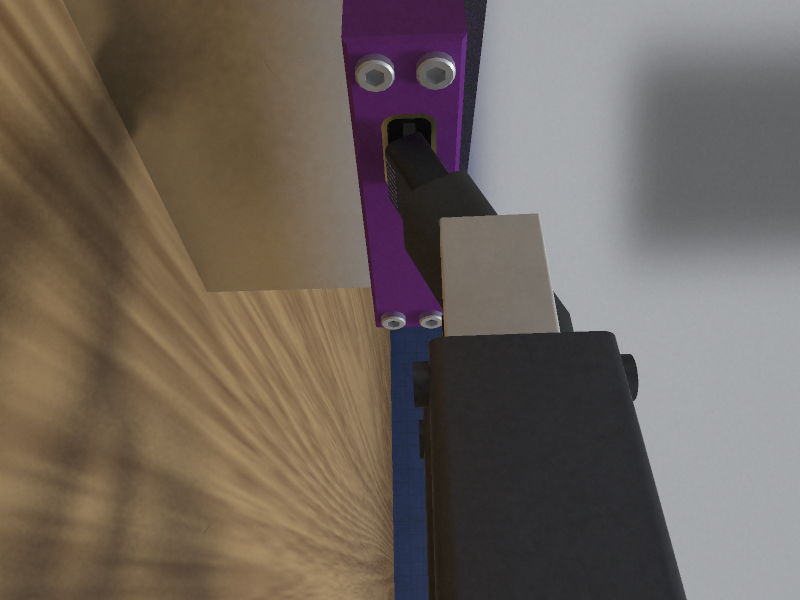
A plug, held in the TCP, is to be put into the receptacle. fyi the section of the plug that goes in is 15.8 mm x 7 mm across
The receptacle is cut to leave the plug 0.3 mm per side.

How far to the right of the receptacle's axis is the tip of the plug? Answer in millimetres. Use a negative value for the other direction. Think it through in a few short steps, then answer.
Leading end at (404, 167), receptacle at (409, 153)
Gap along the axis ≈ 3.4 mm
Pushed straight in, it lands at (403, 153)
Its miss has a component of 5.9 px to the left
Scale that way ≈ 5.61 px/mm
Offset = 5.9 / 5.61 = 1.1 mm
Answer: -1.1
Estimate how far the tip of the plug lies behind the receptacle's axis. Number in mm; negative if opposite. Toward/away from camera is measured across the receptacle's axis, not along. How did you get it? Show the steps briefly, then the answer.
Leading end at (404, 167), receptacle at (409, 153)
Gap along the axis ≈ 3.4 mm
Pushed straight in, it lands at (403, 153)
Its miss has a component of 0.2 px toward the viewer
Scale that way ≈ 4.04 px/mm
Offset = 0.2 / 4.04 = 0.0 mm
Answer: 0.0
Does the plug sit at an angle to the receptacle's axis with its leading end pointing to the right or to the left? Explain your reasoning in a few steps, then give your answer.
Leading end at (404, 167)
10 mm back along its center line: (431, 207)
If it were straight, that would be at (405, 211)
The difference has a component of 26.4 px to the right
At about 5.95 px/mm, that's 26.4 / 5.95 = 4.4 mm
Its back end leans asin(4.4 / 10) = 26° that way, so its leading end points to the left
Answer: left
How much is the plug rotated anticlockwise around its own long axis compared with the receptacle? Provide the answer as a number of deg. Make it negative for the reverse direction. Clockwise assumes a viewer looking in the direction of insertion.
+2
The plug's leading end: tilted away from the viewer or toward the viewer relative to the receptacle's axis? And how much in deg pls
4 degrees toward
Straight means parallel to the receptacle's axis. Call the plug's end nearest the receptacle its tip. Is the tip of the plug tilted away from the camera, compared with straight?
No
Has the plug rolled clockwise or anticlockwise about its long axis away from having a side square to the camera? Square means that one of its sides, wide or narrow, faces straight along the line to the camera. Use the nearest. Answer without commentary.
clockwise
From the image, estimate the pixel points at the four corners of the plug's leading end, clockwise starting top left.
(383, 144), (421, 128), (422, 186), (388, 201)
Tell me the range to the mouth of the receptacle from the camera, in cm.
12.4 cm
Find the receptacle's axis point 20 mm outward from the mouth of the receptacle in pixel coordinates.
(412, 242)
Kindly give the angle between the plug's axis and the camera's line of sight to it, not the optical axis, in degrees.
55
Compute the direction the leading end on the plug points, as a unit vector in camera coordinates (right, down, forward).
[-0.46, -0.78, 0.43]
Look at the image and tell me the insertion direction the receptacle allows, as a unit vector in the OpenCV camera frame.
[-0.01, -0.84, 0.54]
